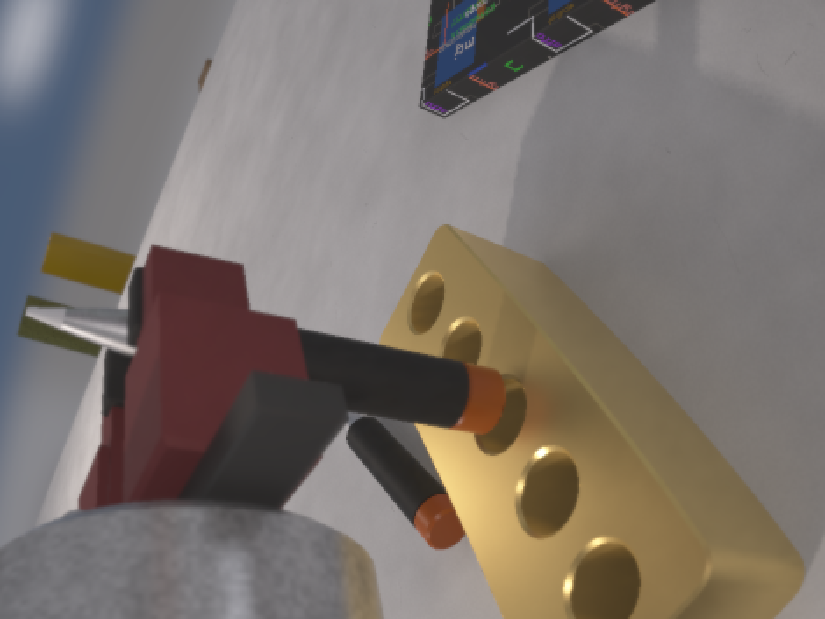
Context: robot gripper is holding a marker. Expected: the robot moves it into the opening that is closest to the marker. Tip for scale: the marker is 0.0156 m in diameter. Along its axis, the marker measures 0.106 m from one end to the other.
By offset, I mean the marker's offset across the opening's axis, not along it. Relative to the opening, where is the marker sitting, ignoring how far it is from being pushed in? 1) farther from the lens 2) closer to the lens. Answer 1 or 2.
1
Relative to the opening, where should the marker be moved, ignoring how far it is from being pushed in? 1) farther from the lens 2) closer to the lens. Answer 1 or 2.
2
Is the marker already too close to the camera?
No
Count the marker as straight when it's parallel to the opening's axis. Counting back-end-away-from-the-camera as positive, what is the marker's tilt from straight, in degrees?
5 degrees
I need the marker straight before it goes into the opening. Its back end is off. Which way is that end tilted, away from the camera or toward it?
Away from the camera.
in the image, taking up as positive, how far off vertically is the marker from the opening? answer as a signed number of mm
+2 mm
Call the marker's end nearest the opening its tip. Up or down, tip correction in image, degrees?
Down 4°
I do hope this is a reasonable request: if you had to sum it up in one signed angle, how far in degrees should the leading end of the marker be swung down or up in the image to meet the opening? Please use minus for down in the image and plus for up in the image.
-4°
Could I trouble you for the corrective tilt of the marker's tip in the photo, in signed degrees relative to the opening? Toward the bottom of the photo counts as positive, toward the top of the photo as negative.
+4°
